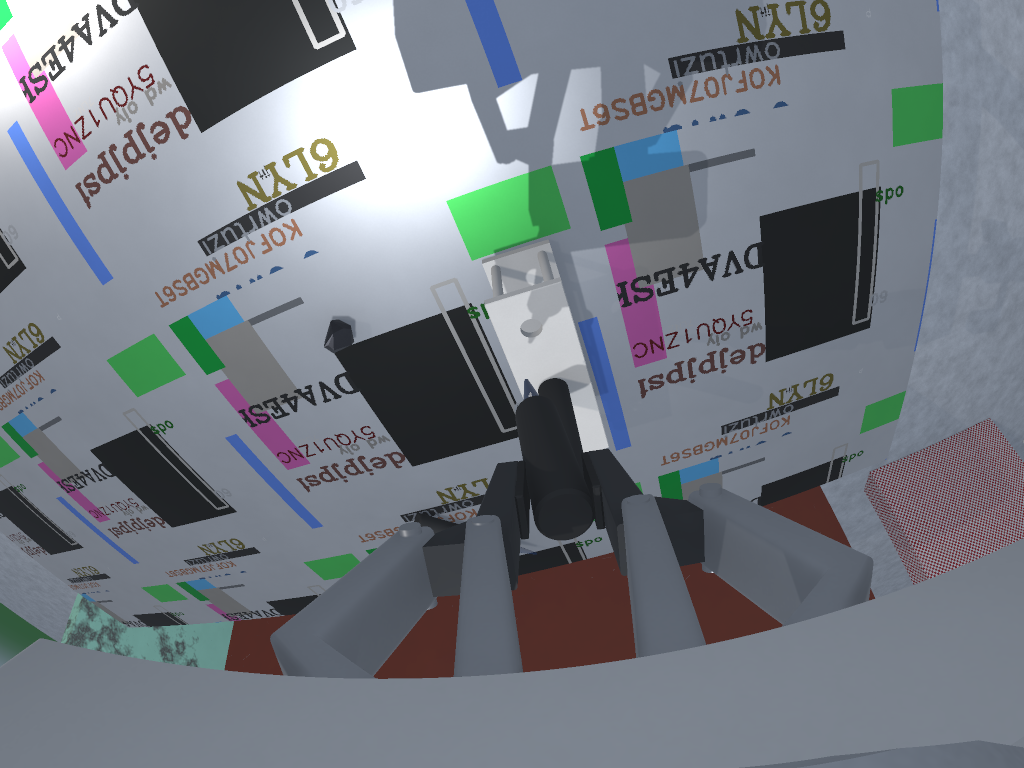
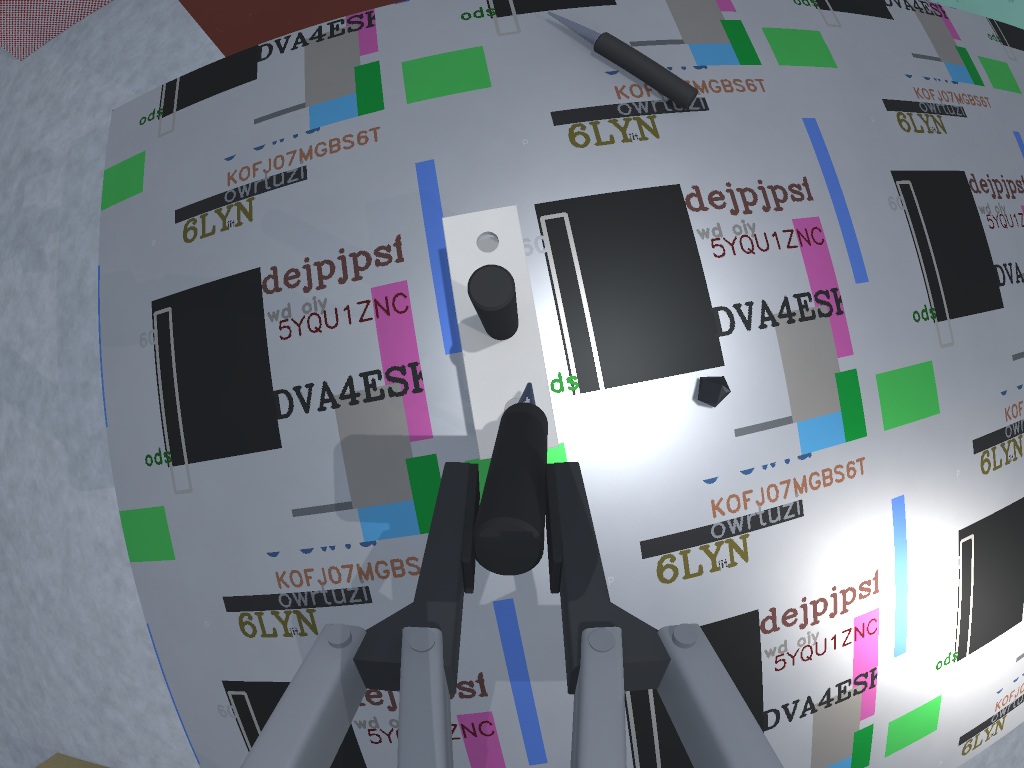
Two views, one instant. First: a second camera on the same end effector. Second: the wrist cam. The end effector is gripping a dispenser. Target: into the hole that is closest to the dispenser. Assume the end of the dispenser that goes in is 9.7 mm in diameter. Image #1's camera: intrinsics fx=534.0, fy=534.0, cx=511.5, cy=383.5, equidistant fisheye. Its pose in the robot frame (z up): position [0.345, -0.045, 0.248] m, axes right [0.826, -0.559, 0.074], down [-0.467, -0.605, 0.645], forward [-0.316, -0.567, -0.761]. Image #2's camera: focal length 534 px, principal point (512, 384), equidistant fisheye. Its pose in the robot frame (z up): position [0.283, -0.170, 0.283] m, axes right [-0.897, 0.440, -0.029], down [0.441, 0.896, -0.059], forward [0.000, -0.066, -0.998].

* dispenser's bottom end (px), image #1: (526, 380)
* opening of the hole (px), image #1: (531, 328)
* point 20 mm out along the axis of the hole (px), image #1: (536, 354)
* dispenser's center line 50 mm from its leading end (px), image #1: (539, 424)
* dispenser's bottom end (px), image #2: (529, 384)
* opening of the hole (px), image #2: (515, 409)
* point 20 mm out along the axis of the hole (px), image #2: (514, 409)
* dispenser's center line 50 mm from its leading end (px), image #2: (522, 435)
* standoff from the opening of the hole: 25.0 mm
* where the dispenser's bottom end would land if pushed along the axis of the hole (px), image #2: (529, 387)
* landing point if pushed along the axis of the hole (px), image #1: (521, 347)
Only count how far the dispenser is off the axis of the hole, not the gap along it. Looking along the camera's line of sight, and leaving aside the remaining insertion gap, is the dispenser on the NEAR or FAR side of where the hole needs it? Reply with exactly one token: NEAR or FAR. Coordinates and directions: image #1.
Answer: FAR
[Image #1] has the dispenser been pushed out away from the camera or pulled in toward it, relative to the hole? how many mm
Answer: pushed out away from the camera, 9.8 mm
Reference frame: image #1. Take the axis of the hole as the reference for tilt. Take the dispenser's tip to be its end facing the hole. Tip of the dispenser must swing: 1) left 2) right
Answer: 2
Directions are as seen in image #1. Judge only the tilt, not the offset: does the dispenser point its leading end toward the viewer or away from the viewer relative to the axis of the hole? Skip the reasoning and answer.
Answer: away
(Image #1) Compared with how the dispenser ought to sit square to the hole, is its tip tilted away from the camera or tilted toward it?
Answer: Away from the camera
